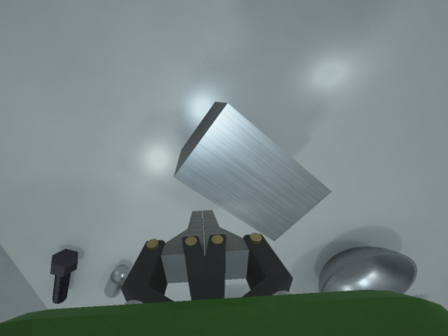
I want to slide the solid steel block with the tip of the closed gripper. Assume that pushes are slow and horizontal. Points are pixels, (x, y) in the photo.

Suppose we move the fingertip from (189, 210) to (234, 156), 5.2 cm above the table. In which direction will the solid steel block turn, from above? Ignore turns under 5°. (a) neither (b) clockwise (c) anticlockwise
b
